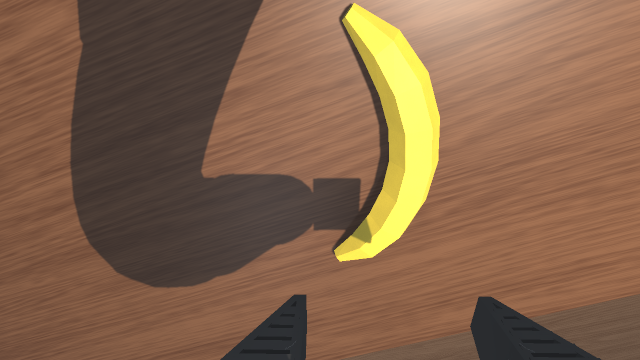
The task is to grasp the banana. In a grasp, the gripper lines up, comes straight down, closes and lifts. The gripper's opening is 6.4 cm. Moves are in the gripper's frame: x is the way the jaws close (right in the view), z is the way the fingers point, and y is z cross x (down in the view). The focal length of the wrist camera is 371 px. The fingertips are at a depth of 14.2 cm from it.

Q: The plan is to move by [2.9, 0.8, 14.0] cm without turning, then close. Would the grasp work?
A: Yes.
